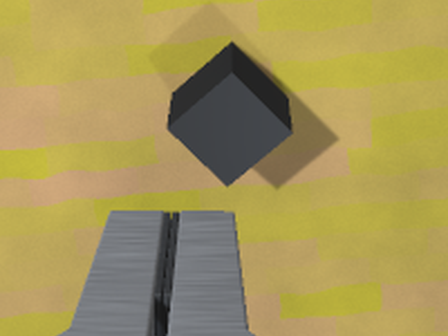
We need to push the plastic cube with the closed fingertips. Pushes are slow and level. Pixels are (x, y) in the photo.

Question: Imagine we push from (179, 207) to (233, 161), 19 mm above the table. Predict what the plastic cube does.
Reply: It slides, and turns counterclockwise by about 25° (seen from above).
